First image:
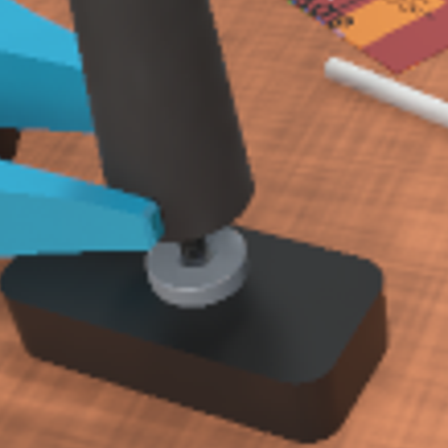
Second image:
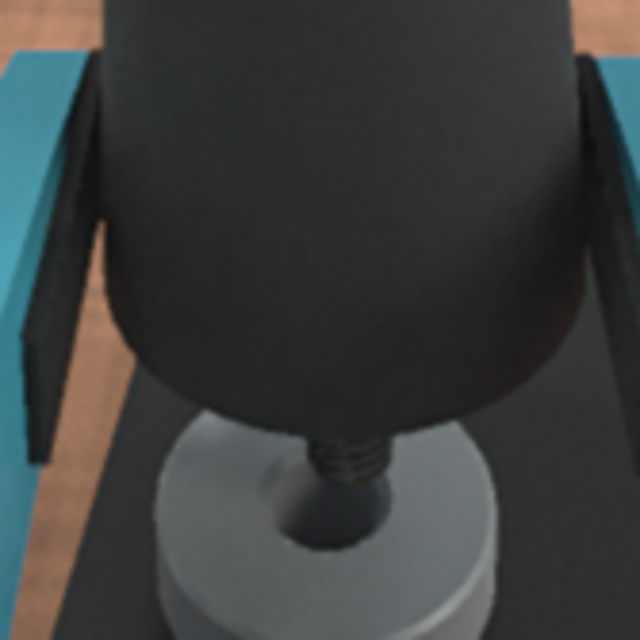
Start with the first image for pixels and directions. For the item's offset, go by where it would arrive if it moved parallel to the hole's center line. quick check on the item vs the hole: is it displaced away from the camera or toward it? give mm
toward the camera, 2 mm
